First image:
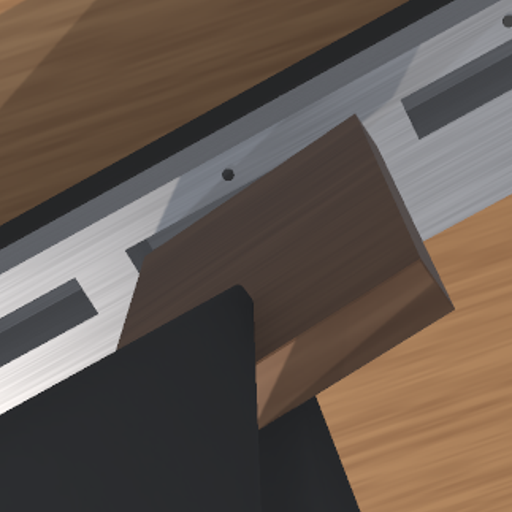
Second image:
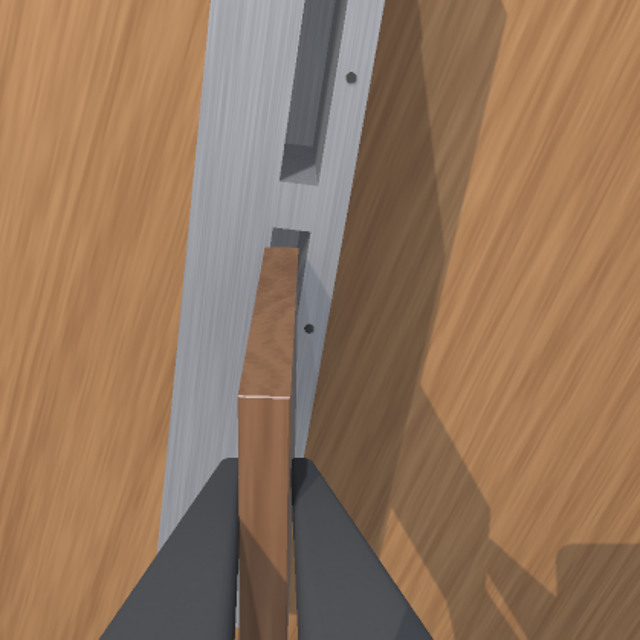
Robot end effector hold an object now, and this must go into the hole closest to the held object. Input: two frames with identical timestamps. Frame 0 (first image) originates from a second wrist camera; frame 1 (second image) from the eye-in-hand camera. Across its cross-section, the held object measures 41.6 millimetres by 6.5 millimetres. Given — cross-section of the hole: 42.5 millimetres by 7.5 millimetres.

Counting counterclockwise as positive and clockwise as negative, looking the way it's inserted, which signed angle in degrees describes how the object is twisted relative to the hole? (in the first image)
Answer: 7°

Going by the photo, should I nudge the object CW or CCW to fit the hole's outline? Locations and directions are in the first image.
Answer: Nudge it 7° CW.

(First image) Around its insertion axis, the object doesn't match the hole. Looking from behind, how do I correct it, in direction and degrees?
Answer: Clockwise by 7°

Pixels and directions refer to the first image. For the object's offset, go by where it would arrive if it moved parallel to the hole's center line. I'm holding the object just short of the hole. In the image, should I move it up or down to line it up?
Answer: down

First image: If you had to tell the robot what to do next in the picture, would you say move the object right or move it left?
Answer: I'd say move it left.

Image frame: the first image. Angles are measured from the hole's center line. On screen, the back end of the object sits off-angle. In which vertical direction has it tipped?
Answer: Down

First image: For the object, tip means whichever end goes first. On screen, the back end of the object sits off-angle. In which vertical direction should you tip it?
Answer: Up

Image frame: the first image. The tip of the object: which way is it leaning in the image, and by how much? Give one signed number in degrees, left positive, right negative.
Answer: -4°

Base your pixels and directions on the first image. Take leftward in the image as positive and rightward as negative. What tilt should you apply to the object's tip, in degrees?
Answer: 4°

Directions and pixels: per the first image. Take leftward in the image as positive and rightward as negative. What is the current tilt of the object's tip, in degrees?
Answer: -4°
